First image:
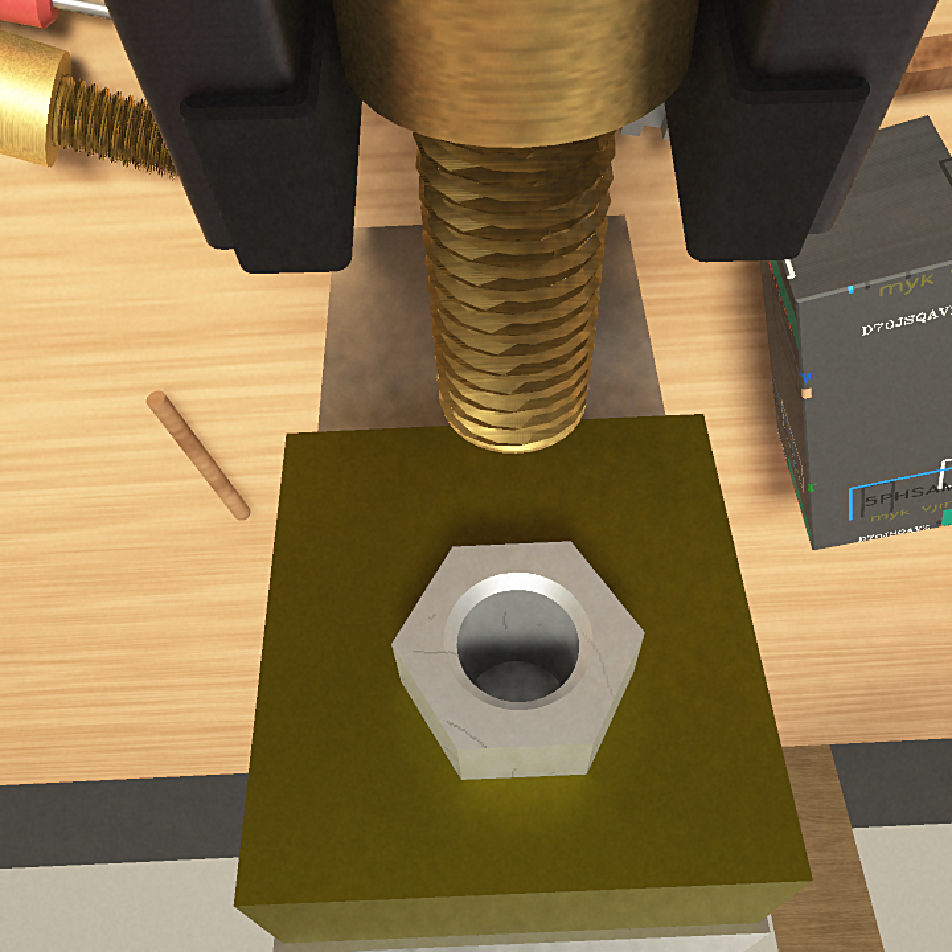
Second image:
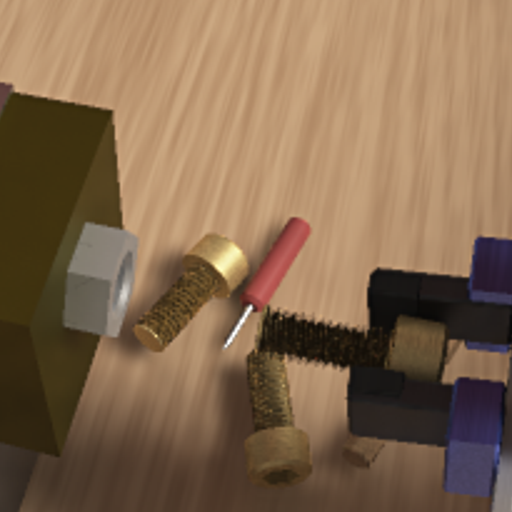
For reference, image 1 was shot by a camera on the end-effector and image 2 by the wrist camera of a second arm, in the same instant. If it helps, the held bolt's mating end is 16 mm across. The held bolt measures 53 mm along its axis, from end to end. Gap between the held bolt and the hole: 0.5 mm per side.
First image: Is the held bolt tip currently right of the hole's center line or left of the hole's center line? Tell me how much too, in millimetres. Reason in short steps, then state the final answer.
Tip at [513, 398], hole at [518, 638]
Gap along the axis ≈ 40.3 mm
Pushed straight in, it lands at [512, 581]
Its miss has a component of 5.7 px left
Scale that way ≈ 7.16 px/mm
Offset = 5.7 / 7.16 = 0.8 mm
So: Left, 0.8 mm
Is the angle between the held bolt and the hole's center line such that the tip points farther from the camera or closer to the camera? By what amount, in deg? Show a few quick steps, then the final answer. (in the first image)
Tip at [513, 398]
30 mm back along its center line: [514, 148]
If it were straight, that would be at [514, 151]
The difference has a component of 2.7 px farther from the camera
At about 7.67 px/mm, that's 2.7 / 7.67 = 0.4 mm
Its rear end leans asin(0.4 / 30) = 1° that way, so its tip points closer to the camera
So: Closer, 1°
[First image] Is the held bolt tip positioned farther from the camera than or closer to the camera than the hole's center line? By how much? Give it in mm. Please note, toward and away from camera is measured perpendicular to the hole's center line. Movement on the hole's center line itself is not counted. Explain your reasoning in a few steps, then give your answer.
The first image: tip at [513, 398], hole at [518, 638]
The second image: tip at [259, 329], hole at [122, 285]
Let g be the gap along the axis, d the offset away from the first image's camera, and s the offset to the right in the first image
s ≈ -0.8 mm
In the first image it looks 25.0 mm out along the axis: 0.43 g + 0.91 d + 0.01 s = 25.0
In the second image it looks 41.0 mm out along the axis: 0.98 g + 0.16 d - 0.11 s = 41.0
Solving: g = 40.4 mm, d = 8.4 mm
So: Farther, 8.4 mm
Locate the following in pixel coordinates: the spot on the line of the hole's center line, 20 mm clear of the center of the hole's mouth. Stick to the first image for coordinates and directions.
[519, 565]
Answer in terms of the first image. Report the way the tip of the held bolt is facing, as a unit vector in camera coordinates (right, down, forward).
[0.03, 0.59, 0.81]
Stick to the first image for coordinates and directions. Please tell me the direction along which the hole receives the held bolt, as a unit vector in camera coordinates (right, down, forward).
[0.03, 0.58, 0.81]
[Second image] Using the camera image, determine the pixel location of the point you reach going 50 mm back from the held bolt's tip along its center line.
[429, 364]
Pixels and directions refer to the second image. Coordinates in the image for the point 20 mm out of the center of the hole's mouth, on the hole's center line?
[190, 299]
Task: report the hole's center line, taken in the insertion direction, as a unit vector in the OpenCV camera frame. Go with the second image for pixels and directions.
[-0.97, -0.19, 0.14]
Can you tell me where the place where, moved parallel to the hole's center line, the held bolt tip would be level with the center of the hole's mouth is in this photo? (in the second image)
[124, 301]
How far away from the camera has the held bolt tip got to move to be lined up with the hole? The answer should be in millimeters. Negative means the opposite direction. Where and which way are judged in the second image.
-7.6
